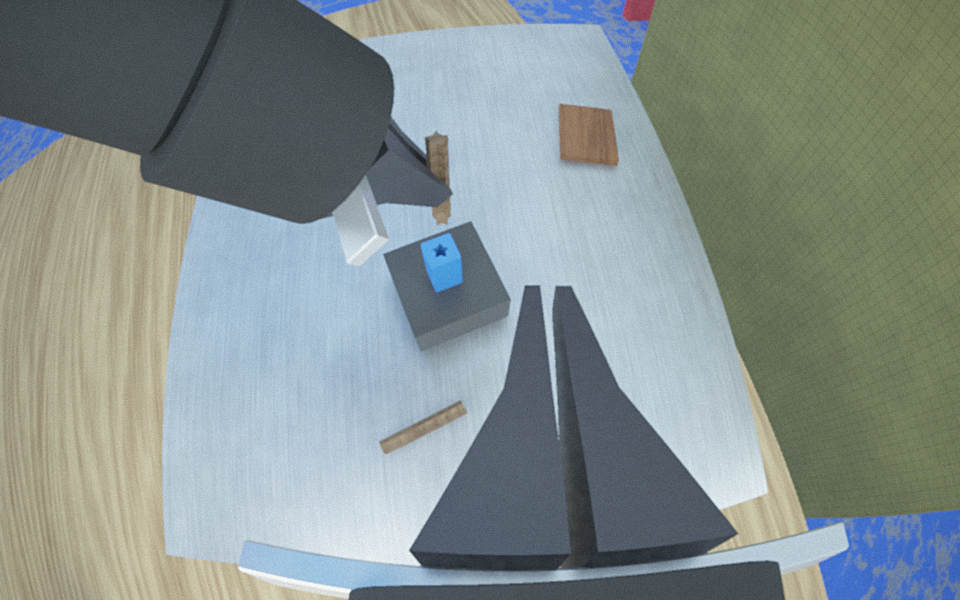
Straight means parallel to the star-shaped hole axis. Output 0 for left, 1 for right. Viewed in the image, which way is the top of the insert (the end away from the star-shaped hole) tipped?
1
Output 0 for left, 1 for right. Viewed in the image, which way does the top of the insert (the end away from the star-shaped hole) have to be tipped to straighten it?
0
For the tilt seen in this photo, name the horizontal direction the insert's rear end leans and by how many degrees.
Right, 2°
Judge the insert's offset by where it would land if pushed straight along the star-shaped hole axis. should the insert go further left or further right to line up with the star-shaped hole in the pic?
further left
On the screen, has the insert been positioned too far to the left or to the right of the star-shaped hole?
It has been positioned too far to the right.
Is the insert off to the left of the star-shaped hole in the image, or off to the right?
It's off to the right.
